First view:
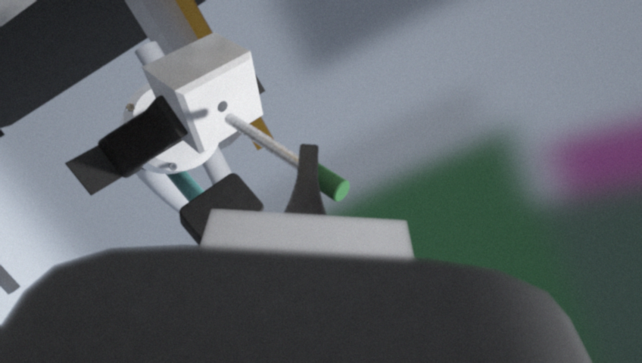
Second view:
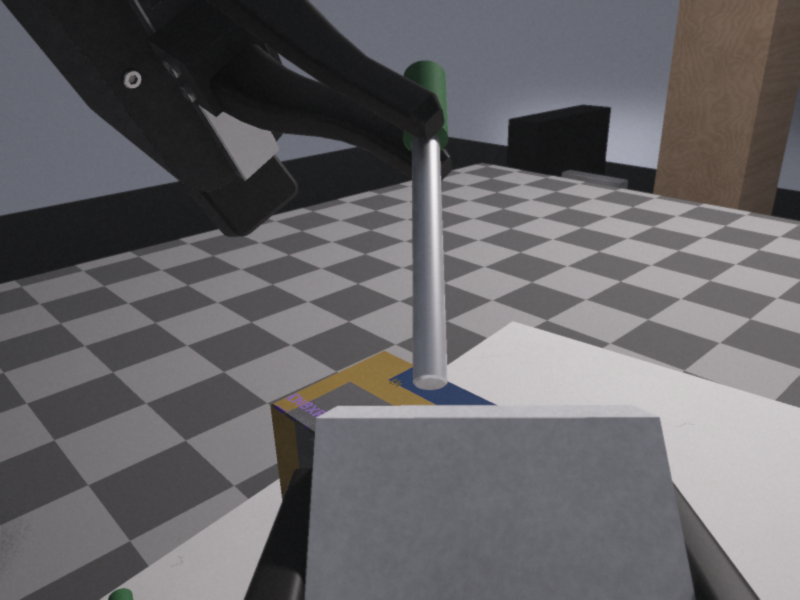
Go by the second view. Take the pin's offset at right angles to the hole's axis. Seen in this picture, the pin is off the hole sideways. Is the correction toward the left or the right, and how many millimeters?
Toward the right, 3 mm
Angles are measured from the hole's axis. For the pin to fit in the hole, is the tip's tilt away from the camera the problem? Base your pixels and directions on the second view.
No
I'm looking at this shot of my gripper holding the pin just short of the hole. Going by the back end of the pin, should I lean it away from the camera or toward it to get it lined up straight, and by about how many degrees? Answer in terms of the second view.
Toward the camera, 2°
